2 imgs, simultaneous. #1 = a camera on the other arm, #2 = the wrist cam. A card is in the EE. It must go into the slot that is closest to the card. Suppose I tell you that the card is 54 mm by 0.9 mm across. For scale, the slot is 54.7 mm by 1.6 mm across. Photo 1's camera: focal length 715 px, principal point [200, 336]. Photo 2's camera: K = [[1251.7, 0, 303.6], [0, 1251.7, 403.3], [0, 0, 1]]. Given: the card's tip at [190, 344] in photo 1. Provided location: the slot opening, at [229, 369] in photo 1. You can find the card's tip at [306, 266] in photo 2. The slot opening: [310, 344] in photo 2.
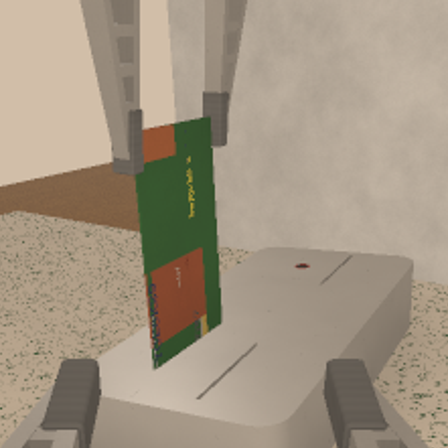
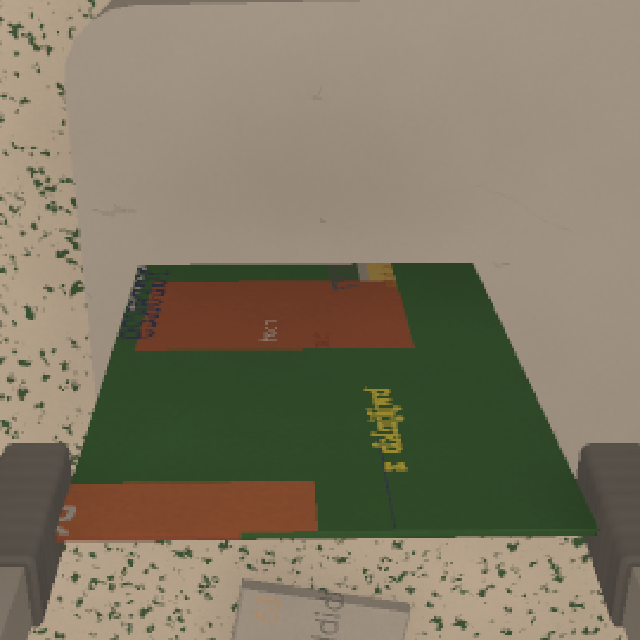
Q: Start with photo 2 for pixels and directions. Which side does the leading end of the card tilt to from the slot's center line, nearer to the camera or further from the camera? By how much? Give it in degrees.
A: further, 1 degree
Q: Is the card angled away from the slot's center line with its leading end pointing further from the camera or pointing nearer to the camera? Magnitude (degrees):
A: further, 1 degree
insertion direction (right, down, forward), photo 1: [0.06, 0.92, 0.38]
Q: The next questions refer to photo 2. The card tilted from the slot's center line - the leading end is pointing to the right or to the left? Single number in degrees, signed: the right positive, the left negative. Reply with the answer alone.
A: -1
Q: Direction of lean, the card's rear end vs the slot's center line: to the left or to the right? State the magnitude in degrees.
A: right, 1 degree
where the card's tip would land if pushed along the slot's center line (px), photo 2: [306, 250]
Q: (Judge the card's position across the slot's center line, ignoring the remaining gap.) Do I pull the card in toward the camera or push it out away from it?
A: Push it out away from the camera, 17.0 mm.
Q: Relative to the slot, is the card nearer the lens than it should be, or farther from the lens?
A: Nearer
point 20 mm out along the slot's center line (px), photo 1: [227, 322]
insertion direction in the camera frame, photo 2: [0.00, -0.43, 0.90]
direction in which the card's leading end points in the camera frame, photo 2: [-0.02, -0.41, 0.91]
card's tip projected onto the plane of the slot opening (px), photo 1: [191, 363]
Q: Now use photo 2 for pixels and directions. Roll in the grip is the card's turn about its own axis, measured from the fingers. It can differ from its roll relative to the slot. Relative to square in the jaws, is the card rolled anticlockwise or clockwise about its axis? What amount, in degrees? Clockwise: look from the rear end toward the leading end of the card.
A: 0 degrees
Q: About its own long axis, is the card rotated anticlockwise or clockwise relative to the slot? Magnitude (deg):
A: clockwise, 1 degree
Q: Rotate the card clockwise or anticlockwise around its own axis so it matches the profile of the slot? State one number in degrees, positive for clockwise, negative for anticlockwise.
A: -1
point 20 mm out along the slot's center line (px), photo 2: [310, 392]
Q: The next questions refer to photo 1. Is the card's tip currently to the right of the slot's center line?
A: no
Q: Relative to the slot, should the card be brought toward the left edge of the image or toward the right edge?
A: It should be brought toward the right edge.
